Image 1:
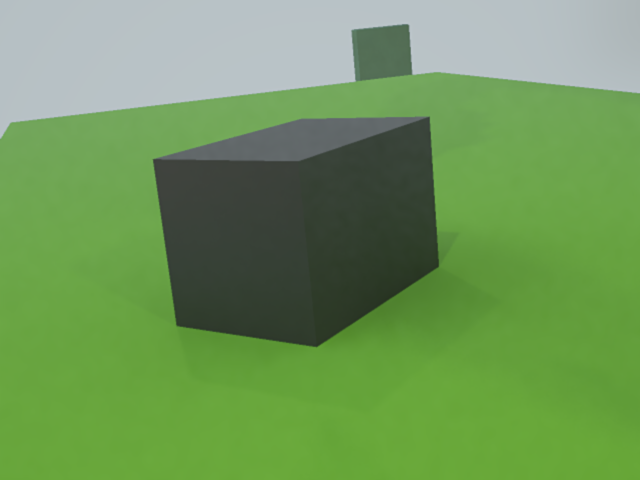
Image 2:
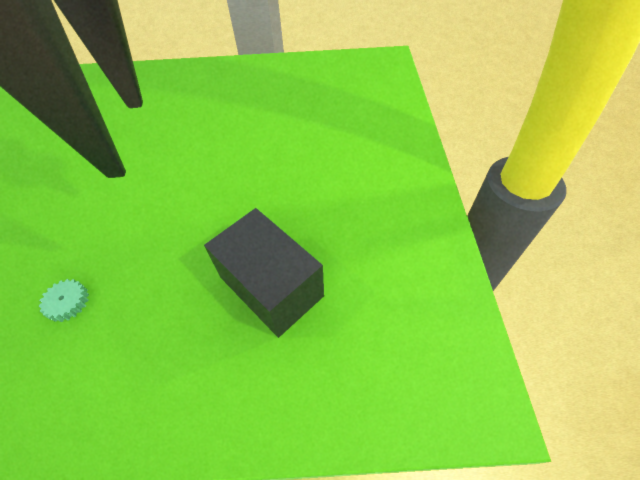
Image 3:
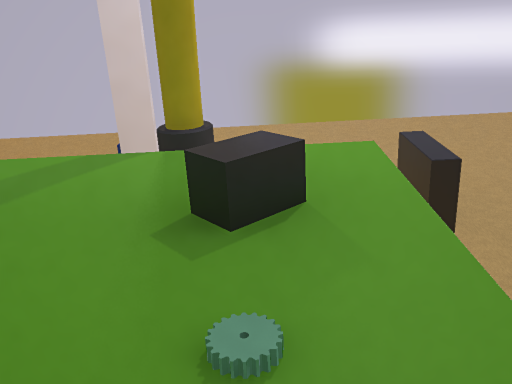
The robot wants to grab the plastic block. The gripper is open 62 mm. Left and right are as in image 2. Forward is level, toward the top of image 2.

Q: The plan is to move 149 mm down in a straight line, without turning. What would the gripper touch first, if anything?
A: Nothing
